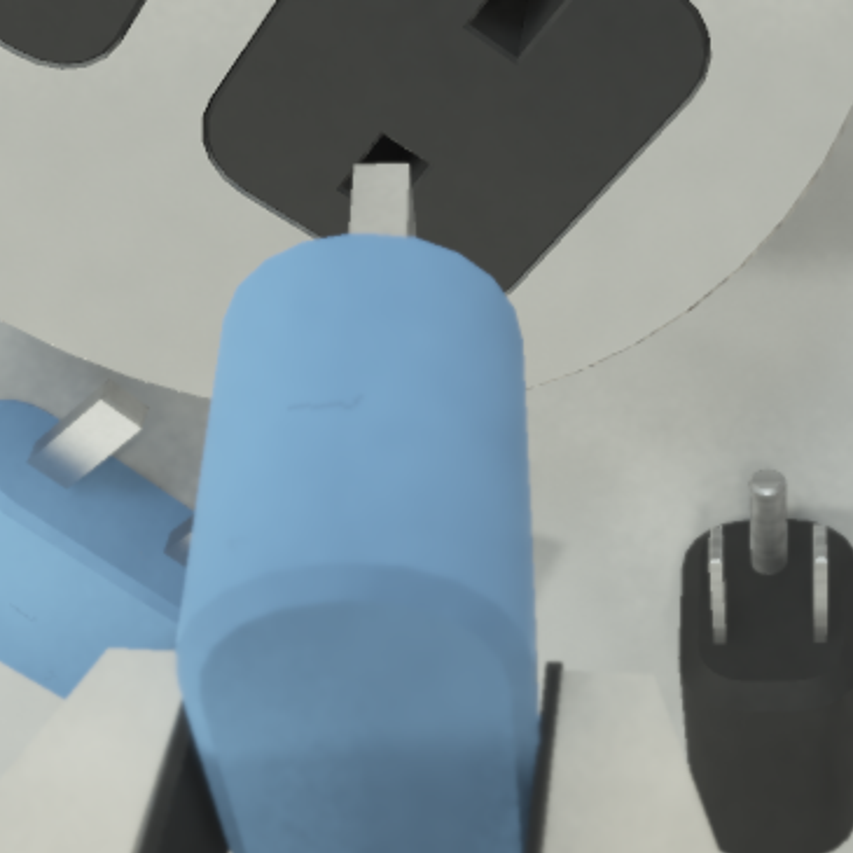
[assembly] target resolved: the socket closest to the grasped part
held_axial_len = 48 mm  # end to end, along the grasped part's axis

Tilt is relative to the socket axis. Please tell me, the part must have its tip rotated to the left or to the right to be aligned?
To the right.
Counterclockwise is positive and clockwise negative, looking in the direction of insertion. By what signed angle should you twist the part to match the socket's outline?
-37°
